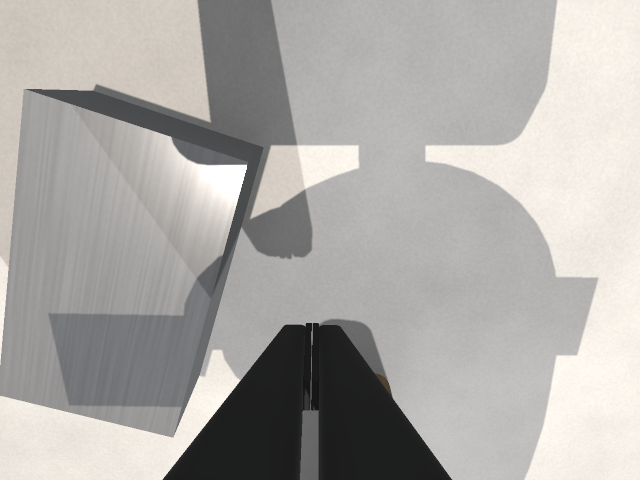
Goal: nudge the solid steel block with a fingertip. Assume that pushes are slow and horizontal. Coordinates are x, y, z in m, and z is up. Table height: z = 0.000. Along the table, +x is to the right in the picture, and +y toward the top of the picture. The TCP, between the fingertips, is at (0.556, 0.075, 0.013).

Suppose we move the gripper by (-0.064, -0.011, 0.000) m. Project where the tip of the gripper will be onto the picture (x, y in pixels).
(77, 373)

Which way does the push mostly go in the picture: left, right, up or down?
left

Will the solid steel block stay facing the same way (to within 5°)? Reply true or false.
false

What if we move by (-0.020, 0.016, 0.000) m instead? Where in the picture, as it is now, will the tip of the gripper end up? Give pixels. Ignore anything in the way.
(230, 282)

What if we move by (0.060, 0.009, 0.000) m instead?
(543, 306)

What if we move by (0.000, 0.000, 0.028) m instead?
(310, 413)

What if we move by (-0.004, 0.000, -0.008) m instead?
(298, 320)
